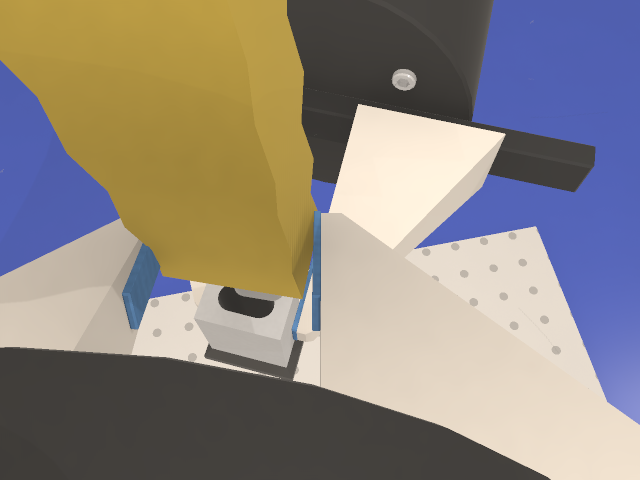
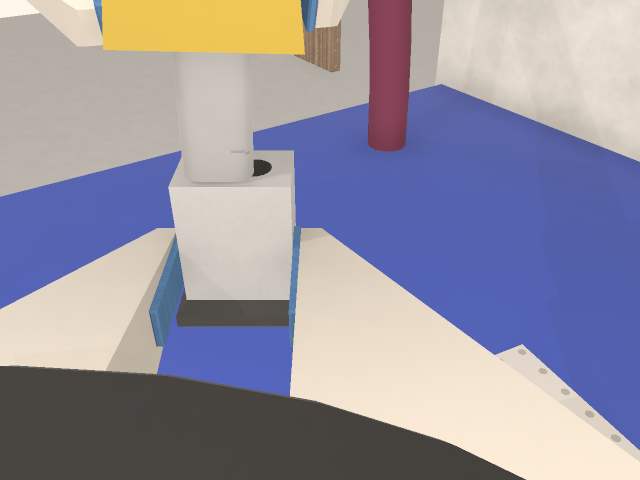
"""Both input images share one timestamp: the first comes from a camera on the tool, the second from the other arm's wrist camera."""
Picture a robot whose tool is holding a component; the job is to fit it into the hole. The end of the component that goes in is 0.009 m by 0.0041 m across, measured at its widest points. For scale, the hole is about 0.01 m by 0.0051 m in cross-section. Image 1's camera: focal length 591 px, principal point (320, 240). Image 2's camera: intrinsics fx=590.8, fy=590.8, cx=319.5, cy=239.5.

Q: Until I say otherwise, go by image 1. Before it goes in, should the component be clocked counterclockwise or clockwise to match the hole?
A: clockwise

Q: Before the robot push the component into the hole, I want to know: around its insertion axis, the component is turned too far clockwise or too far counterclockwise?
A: Too far counterclockwise

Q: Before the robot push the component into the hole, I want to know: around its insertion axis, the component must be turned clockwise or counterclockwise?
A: Clockwise

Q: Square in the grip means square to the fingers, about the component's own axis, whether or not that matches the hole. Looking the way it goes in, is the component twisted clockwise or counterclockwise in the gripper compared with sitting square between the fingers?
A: It's twisted clockwise in the gripper.

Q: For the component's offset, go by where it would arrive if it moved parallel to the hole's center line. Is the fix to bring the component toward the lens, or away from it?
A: Toward the lens, 1 mm.

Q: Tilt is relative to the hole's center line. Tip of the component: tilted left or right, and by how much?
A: Right by 3°

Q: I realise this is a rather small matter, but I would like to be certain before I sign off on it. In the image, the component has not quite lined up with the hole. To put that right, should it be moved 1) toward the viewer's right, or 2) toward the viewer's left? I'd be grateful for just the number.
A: 2

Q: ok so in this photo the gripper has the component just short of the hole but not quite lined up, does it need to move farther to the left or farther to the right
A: farther to the left
